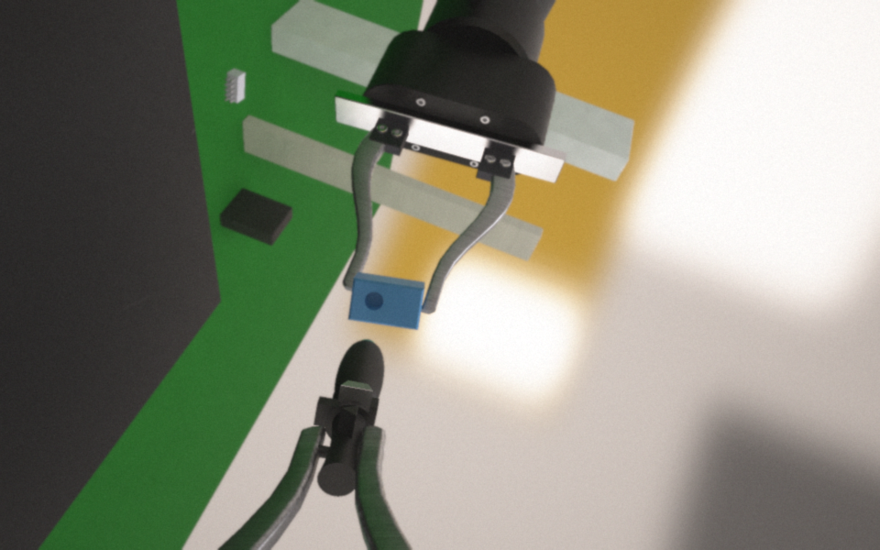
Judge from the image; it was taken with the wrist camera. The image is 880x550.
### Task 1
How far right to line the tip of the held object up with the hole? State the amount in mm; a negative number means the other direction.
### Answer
-0.2

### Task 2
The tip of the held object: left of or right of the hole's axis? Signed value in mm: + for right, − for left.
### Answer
0.2

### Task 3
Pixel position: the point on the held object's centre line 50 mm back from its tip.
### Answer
[348, 429]

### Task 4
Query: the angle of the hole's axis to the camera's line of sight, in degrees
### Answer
13°

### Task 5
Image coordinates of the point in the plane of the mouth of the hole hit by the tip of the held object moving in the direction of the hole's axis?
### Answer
[374, 326]

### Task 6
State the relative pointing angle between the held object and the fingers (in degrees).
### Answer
0°

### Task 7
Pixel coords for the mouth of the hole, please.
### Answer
[374, 301]

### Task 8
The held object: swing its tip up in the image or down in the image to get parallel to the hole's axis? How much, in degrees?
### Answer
down, 10°

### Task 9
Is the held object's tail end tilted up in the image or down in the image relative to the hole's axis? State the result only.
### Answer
down

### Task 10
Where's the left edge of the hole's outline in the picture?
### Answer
[364, 301]

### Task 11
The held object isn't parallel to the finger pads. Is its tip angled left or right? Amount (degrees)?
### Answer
0°

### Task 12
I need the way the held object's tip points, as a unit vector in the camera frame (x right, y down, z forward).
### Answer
[-0.01, -0.32, 0.95]

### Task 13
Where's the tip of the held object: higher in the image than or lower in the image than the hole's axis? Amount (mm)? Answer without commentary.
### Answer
lower, 10.6 mm

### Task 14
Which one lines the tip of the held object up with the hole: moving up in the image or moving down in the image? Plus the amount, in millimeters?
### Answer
up, 10.6 mm
